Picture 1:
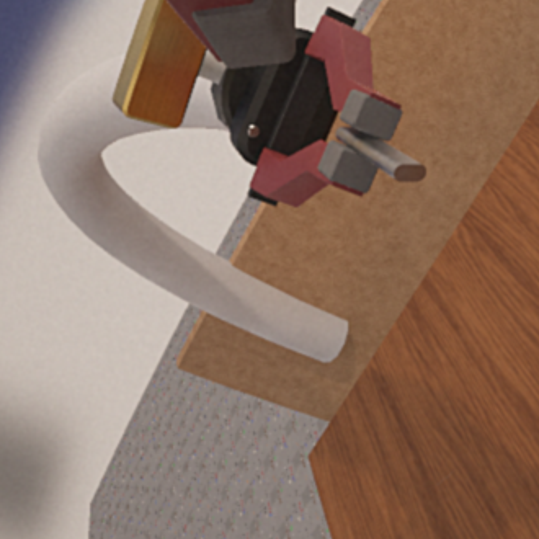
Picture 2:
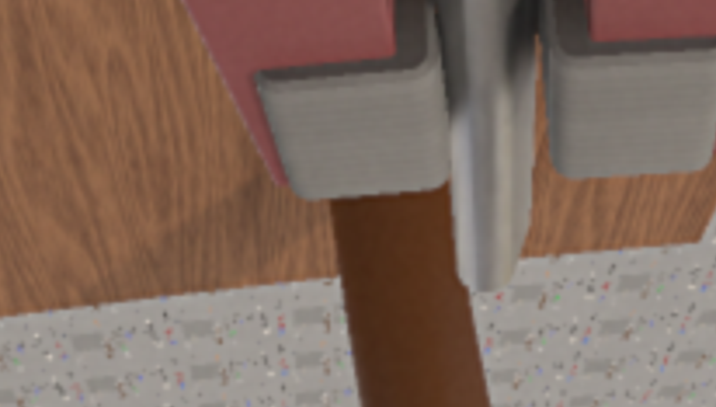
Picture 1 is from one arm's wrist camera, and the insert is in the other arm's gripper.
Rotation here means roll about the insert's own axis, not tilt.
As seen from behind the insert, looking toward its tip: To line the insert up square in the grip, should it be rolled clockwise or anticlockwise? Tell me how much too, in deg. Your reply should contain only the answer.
20.9° anticlockwise

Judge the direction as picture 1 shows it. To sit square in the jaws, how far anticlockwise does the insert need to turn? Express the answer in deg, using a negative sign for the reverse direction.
-20.9
